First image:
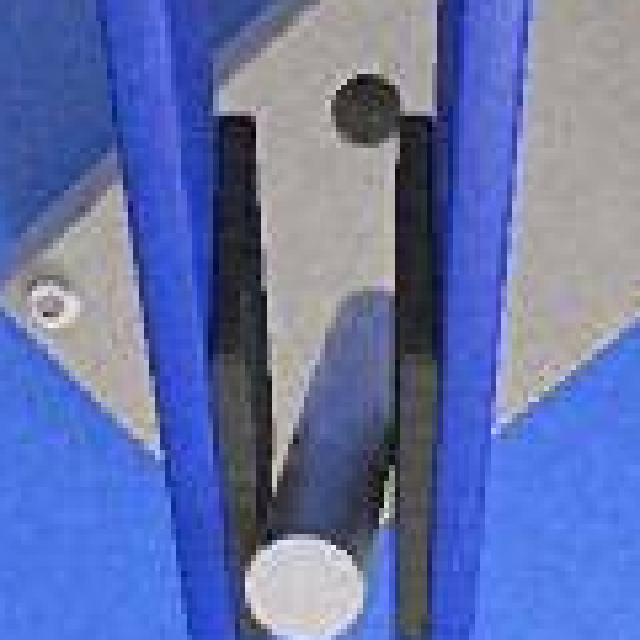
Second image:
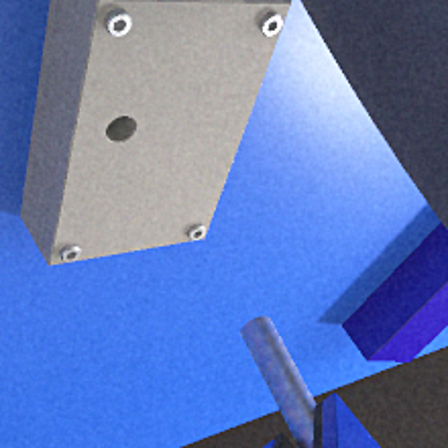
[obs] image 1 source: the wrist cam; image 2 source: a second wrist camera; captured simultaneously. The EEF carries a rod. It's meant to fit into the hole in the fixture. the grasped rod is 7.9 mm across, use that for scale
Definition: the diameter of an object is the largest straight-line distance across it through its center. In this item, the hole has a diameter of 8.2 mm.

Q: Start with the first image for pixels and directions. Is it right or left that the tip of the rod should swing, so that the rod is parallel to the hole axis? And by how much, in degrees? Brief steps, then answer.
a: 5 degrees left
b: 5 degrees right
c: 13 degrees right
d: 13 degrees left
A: Tip at [373, 331]
50 mm back along its center line: [311, 563]
If it were straight, that would be at [374, 591]
The difference has a component of 62.9 px left
At about 14.66 px/mm, that's 62.9 / 14.66 = 4.3 mm
Its tail end leans asin(4.3 / 50) = 5° that way, so its tip points right
So: a

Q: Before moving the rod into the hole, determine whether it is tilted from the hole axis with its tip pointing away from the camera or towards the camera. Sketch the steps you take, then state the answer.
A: Tip at [373, 331]
50 mm back along its center line: [311, 563]
If it were straight, that would be at [374, 591]
The difference has a component of 26.5 px towards the camera
At about 12.96 px/mm, that's 26.5 / 12.96 = 2.0 mm
Its tail end leans asin(2.0 / 50) = 2° that way, so its tip points away from the camera
So: away
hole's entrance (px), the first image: [367, 110]
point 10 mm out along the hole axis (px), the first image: [367, 134]
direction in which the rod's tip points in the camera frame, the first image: [0.09, -0.47, 0.88]
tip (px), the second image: [255, 326]
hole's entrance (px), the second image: [121, 129]
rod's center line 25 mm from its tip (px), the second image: [301, 414]
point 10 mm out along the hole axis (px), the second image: [138, 155]
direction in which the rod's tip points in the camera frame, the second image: [-0.44, -0.81, 0.38]
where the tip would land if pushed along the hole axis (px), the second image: [125, 129]
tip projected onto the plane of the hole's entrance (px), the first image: [373, 118]
